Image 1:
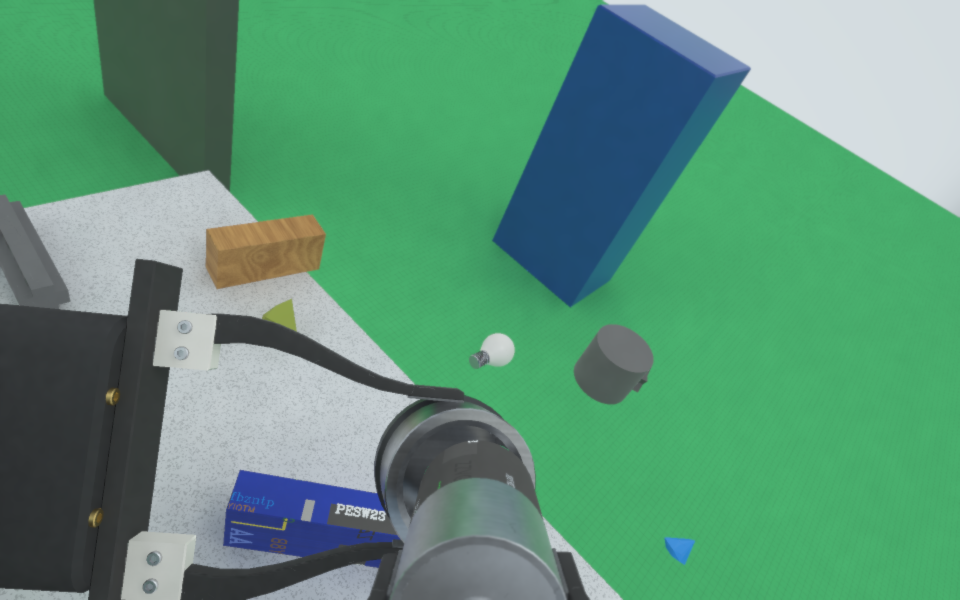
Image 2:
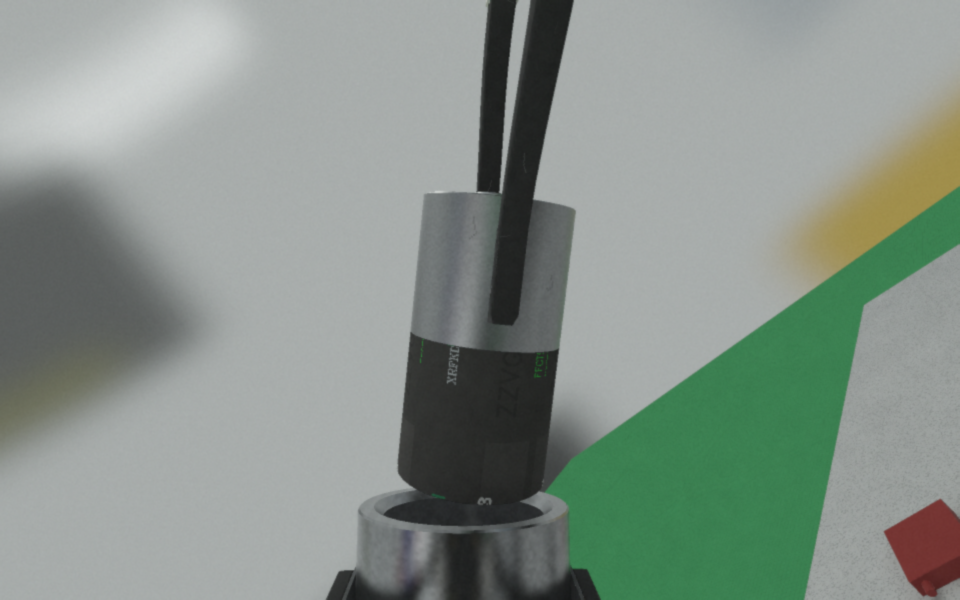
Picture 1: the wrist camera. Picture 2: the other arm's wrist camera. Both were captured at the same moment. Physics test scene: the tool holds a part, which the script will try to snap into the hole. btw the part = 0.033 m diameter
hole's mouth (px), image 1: (463, 486)
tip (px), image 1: (476, 497)
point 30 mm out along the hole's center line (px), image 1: (488, 520)
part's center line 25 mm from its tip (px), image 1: (477, 536)
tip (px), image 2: (469, 473)
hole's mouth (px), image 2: (463, 503)
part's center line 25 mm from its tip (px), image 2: (481, 364)
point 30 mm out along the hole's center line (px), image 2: (464, 365)
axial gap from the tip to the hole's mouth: 6 mm
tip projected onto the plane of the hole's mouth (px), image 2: (469, 500)
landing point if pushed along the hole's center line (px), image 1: (472, 491)
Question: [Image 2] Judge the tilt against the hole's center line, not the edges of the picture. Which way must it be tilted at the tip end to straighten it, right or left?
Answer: right
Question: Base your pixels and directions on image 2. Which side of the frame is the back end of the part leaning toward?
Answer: Right
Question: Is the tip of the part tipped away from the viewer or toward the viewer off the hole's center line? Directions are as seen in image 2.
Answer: away
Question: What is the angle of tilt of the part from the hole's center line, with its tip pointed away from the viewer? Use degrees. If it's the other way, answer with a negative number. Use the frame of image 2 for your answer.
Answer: 13
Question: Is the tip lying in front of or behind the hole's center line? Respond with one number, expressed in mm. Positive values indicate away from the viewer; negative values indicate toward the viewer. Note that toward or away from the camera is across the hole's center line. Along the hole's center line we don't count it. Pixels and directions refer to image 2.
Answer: 3
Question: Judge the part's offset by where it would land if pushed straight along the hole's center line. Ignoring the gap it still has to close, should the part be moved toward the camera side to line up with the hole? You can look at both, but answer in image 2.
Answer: Yes
